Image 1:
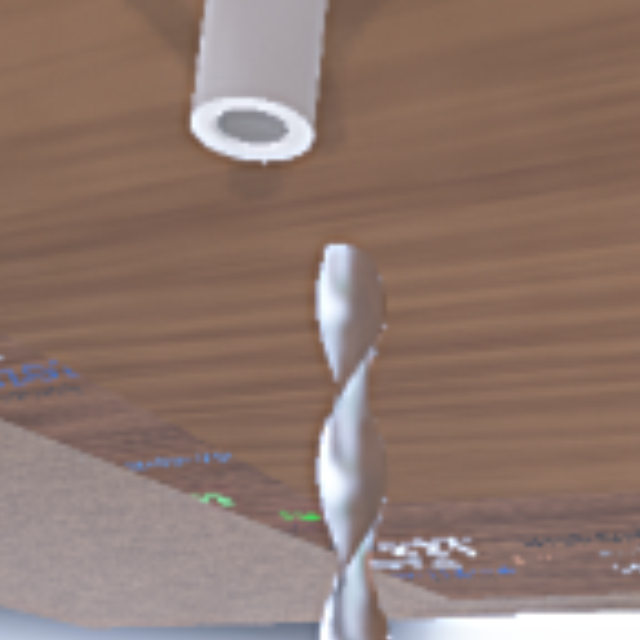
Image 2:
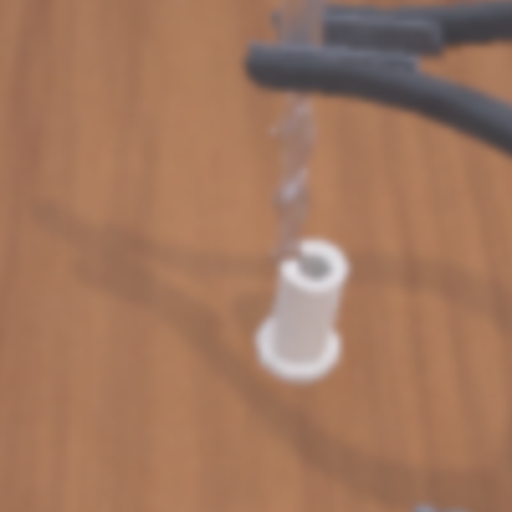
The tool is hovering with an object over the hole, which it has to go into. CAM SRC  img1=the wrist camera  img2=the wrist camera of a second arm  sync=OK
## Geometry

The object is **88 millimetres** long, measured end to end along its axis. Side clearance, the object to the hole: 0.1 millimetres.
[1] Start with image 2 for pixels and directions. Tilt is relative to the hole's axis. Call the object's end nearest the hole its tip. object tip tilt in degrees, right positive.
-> 4
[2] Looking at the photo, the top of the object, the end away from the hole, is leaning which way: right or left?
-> left
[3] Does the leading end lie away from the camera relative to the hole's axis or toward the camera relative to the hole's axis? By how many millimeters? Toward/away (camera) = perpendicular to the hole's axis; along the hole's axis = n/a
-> 9.4 mm toward
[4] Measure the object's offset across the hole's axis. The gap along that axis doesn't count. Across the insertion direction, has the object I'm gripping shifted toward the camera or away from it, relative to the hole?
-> It has shifted toward the camera.
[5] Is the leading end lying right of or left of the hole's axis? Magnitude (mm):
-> 5.4 mm left
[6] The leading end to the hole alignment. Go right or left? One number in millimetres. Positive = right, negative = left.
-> 5.4
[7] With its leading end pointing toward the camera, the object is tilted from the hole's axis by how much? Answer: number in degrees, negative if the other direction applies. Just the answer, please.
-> -4
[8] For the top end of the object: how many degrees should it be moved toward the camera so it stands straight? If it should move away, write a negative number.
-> -4°
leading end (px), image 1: (351, 255)
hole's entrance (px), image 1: (252, 130)
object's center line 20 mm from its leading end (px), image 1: (353, 457)
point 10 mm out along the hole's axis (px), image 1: (241, 226)
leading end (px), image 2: (285, 257)
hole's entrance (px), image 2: (314, 265)
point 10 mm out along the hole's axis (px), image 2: (321, 228)
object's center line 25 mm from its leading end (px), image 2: (292, 163)
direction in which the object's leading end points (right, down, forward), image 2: [0.05, 0.62, 0.78]
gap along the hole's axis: 10.9 mm
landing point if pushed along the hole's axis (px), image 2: (278, 296)
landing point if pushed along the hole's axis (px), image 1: (360, 153)
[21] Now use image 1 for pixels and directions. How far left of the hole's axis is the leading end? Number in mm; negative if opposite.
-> -10.7
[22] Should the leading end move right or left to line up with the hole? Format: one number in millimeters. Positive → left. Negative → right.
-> 10.7
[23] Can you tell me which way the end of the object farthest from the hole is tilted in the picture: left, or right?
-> Right
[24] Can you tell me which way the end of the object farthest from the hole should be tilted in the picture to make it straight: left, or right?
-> Left
